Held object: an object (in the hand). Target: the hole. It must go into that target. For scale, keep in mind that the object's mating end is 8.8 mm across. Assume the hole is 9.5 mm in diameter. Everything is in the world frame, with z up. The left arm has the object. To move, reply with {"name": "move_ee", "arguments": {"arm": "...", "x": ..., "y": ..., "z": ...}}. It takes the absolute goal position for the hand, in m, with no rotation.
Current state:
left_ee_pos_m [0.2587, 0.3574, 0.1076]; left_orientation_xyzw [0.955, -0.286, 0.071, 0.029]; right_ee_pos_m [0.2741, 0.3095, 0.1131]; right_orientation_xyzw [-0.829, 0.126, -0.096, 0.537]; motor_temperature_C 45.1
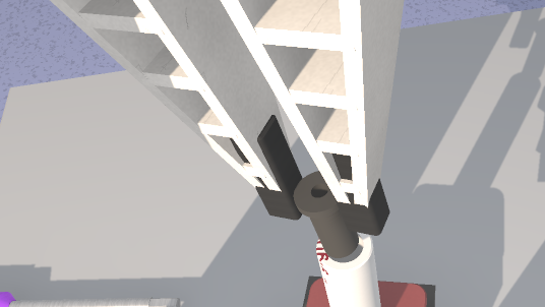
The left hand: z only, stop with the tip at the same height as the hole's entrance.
{"name": "move_ee", "arguments": {"arm": "left", "x": 0.2587, "y": 0.3574, "z": 0.1031}}
